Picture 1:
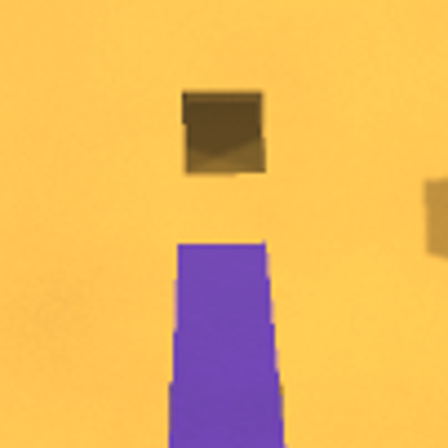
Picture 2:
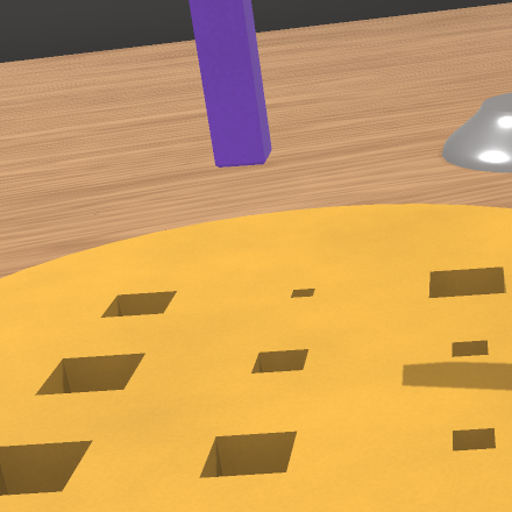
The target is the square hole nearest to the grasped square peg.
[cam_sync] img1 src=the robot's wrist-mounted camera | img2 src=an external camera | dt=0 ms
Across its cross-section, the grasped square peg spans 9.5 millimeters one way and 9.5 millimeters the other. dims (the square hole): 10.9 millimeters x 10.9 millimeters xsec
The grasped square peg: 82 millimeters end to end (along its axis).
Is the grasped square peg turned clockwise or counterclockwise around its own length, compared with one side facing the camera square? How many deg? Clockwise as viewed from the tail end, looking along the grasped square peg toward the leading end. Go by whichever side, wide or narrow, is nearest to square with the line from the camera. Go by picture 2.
11° clockwise
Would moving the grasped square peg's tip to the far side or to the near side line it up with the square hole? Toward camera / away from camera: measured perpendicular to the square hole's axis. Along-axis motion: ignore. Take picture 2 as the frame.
far side
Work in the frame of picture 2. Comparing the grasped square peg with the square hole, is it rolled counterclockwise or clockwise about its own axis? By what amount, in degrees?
1° counterclockwise
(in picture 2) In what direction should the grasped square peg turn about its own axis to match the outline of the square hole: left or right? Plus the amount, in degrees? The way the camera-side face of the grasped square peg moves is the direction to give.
1° left
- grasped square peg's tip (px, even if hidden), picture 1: (223, 286)
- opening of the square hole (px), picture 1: (223, 132)
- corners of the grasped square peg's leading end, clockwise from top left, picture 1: (183, 247), (261, 246), (263, 324), (185, 326)
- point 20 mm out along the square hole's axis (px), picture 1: (225, 181)
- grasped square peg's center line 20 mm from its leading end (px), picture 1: (225, 365)
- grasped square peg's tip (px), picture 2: (244, 160)
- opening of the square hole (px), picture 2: (280, 361)
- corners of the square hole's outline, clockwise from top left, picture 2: (259, 352), (308, 349), (302, 370), (251, 373)
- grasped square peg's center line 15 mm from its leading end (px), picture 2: (232, 82)
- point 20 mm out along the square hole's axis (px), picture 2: (267, 272)
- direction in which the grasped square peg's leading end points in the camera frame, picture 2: [0.07, 0.91, 0.41]
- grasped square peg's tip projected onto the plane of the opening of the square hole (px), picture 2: (275, 367)
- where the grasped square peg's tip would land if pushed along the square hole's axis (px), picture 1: (219, 158)
